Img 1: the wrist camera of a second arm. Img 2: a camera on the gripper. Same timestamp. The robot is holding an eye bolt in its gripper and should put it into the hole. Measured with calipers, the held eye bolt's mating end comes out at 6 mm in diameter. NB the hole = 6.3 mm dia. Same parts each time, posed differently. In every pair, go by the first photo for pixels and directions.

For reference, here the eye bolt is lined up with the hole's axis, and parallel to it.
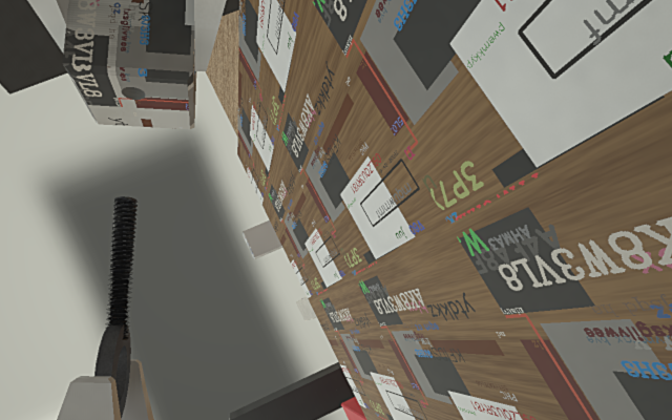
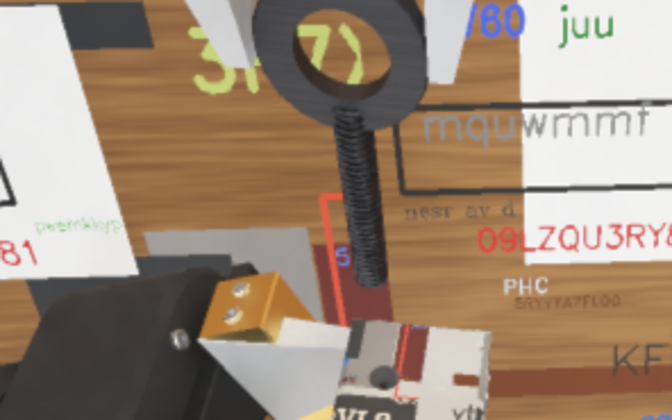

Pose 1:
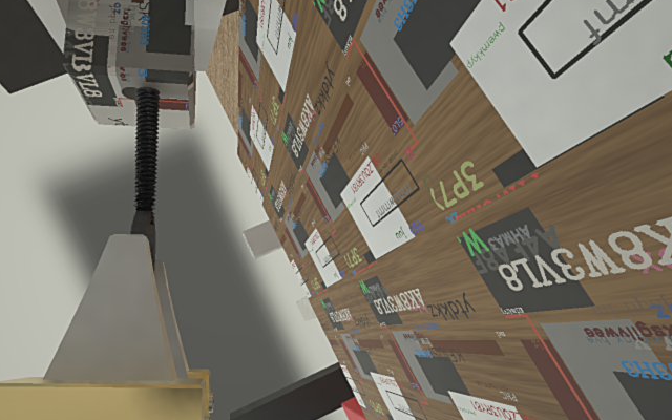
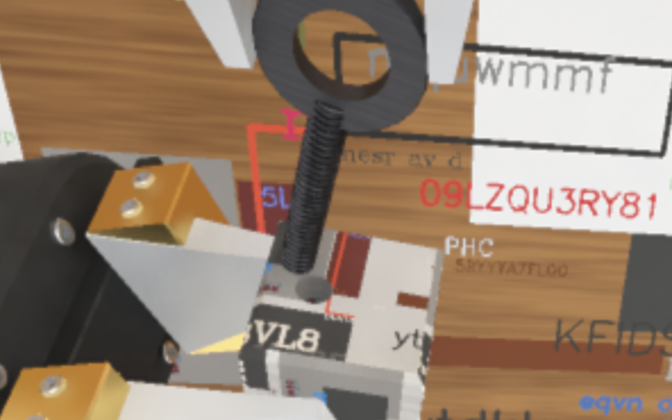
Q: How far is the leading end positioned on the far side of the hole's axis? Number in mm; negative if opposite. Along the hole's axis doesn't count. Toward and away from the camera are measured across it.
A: -4.5
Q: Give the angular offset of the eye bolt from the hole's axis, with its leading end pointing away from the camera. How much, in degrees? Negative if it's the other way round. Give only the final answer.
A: -11
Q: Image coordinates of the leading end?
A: (148, 90)

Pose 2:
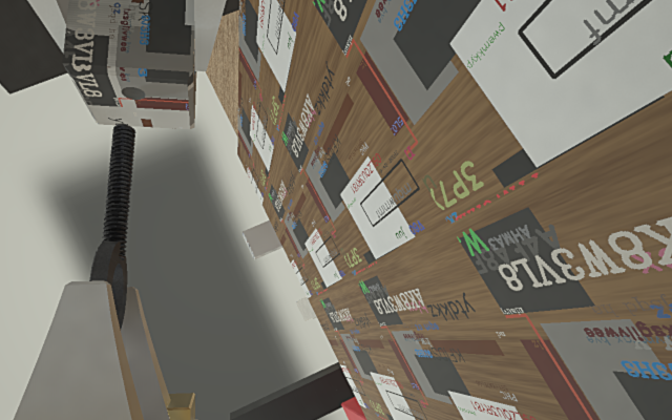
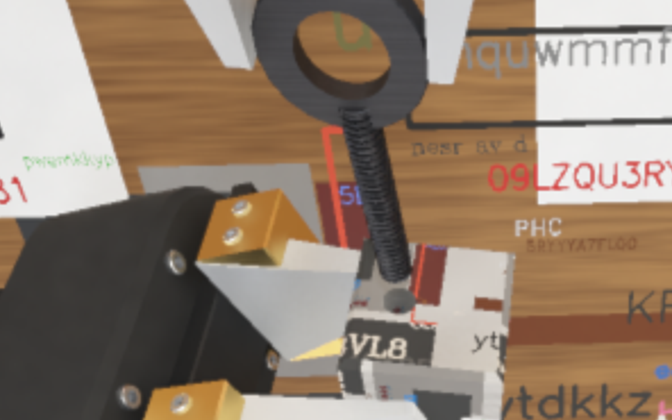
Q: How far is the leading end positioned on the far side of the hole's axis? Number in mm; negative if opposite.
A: 0.7
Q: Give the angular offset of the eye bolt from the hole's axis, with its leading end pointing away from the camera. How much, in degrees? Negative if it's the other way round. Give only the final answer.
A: 6
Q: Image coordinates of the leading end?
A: (124, 129)

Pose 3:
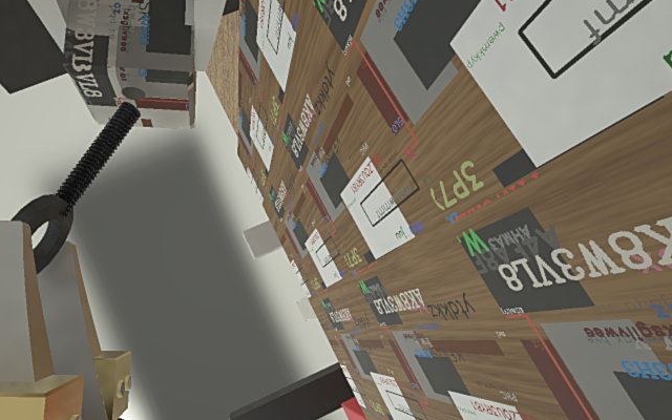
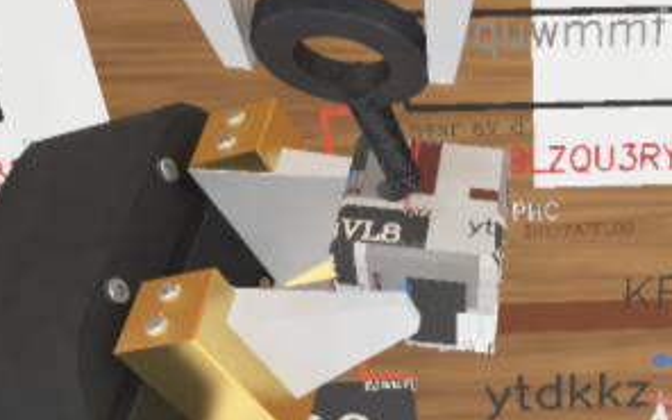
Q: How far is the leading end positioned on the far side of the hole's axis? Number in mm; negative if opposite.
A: 2.5
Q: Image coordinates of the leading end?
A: (132, 109)

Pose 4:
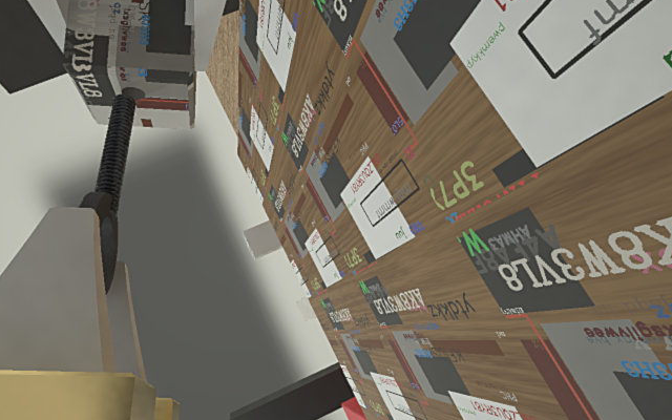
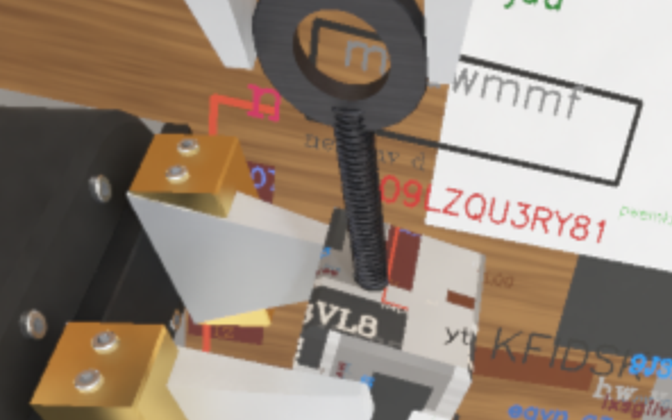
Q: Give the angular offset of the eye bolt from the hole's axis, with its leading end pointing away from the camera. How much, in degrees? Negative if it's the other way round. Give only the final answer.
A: 16
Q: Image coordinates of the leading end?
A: (125, 101)
